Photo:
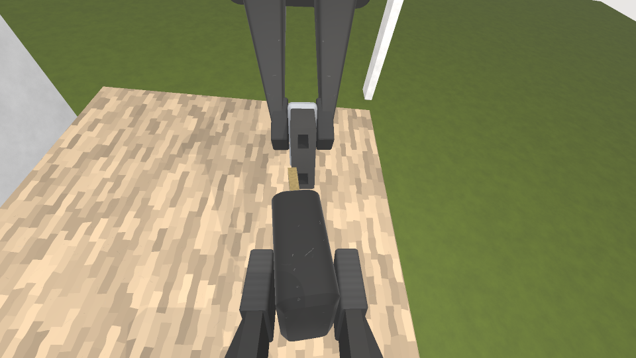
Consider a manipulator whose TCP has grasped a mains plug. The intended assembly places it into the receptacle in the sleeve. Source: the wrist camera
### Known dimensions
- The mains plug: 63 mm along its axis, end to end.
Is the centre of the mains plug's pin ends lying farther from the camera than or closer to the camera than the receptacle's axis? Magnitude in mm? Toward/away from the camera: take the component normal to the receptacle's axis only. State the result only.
Farther, 14 mm
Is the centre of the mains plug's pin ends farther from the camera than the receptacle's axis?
Yes
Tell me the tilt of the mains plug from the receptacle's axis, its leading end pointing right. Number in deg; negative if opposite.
-5
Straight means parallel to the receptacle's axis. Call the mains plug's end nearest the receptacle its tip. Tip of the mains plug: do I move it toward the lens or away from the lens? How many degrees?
Away from the lens, 5°
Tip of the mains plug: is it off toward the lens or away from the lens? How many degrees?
Toward the lens, 5°
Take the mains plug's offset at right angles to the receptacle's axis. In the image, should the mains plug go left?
No
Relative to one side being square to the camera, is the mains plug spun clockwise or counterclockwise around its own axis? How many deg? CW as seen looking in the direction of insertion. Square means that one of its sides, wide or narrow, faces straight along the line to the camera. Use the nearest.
Clockwise, 3°
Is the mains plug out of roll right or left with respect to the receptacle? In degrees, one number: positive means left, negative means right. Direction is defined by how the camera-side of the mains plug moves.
0
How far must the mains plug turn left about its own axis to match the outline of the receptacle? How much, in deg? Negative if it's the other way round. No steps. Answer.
0
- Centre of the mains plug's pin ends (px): (292, 187)
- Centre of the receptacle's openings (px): (303, 161)
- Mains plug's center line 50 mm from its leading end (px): (304, 287)
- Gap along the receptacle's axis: 3 mm
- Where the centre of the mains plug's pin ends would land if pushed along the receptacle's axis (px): (292, 183)
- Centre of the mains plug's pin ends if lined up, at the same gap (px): (303, 165)
